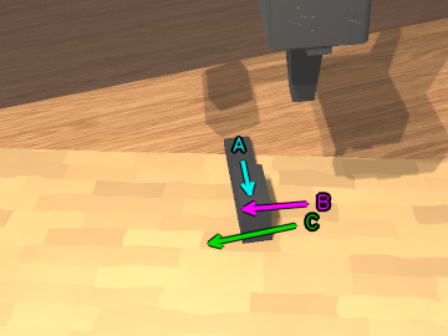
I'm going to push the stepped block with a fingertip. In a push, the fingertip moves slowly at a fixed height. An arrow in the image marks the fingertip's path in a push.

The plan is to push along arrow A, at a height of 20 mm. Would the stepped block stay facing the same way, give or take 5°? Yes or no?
Yes

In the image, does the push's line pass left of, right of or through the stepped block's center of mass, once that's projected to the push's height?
Through it

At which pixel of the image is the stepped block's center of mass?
(249, 191)

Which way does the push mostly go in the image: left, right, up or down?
down
